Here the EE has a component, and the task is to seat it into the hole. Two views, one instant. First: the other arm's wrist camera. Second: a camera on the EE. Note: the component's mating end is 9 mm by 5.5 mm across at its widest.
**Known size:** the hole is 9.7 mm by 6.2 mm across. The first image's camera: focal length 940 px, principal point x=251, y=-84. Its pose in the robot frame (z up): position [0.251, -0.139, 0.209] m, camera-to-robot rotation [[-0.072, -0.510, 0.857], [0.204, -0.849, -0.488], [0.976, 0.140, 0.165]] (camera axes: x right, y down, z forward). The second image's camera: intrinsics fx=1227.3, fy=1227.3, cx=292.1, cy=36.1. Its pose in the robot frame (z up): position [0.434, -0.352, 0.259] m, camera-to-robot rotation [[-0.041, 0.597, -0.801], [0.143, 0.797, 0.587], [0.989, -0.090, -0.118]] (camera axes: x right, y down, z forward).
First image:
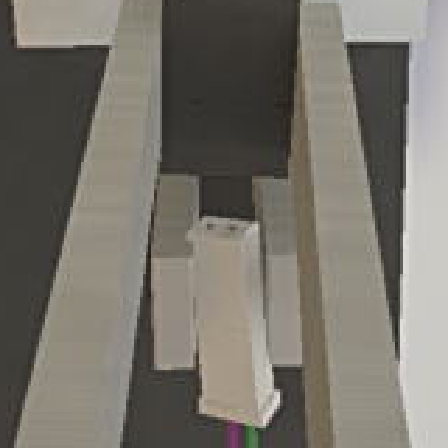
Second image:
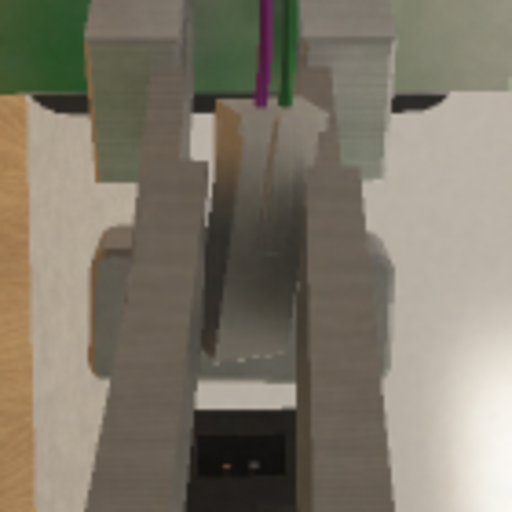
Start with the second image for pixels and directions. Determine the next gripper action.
Swing the component's rear end 7 deg left and 12 deg closer to the camera, pivoting on its tip. Roll it 26 deg clockwise, as seen from its rear end. Shift the component 8.7 mm closer to the camera. Then push it straight in.
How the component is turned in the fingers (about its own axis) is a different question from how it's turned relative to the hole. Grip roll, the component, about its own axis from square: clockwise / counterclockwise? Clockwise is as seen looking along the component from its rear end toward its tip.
Counterclockwise
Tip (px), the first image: x=222, y=226
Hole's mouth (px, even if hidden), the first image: x=225, y=149
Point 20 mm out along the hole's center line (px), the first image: x=221, y=259
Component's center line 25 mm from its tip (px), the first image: x=237, y=386
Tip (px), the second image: x=239, y=348
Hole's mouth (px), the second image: x=240, y=455
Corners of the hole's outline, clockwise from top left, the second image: x=196, y=435, x=284, y=434, x=286, y=475, x=194, y=477
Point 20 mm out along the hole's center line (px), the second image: x=239, y=304
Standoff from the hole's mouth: 7.4 mm
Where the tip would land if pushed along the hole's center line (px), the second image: x=239, y=399
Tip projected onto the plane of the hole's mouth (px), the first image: x=223, y=183
